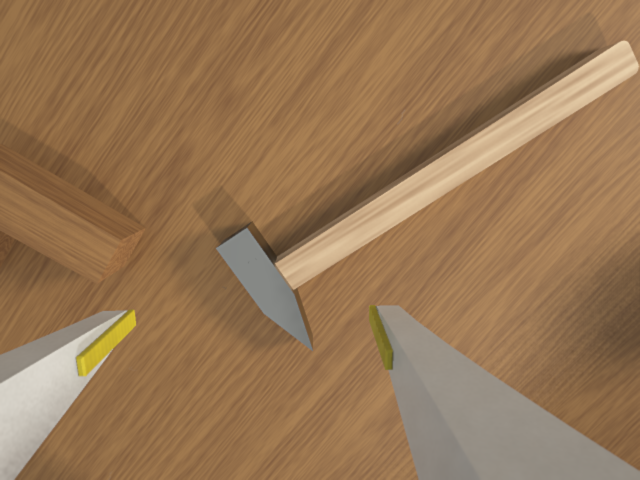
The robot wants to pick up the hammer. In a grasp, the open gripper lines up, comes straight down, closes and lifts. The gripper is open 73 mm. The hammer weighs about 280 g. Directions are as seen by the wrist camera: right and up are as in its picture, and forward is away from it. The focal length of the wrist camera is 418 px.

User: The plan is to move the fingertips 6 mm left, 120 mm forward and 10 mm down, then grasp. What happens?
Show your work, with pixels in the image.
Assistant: Open fingertips: [213, 296] and [335, 294]
Their height above the table: 15 mm
Way in: clear.
The fingers overlap it by 6 mm from their tips.
Width at the pads: 26 mm
Once gripped, the pads press on it about 15° from head-on.
Weight: about 280 g
Center of mass: [293, 263], 22 mm horizontally from the middle of where it's gripped
The pads can hold that.
Answer: It's held firmly, and lifts cleanly.
